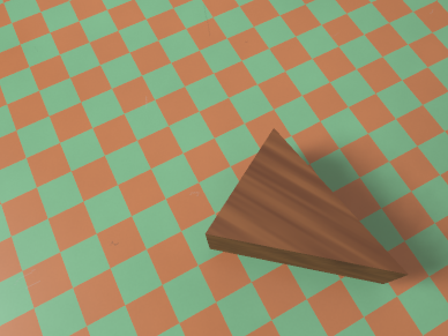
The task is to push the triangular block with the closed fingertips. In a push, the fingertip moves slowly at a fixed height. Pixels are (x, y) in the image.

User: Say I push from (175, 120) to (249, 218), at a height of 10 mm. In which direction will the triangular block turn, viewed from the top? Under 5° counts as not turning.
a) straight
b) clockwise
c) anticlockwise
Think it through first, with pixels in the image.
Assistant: In the image, it goes mostly down.
The center of mass is at (289, 217).
The push's line passes left of the center of mass.
Pushing down, left of the center of mass, turns it counterclockwise.
Answer: c
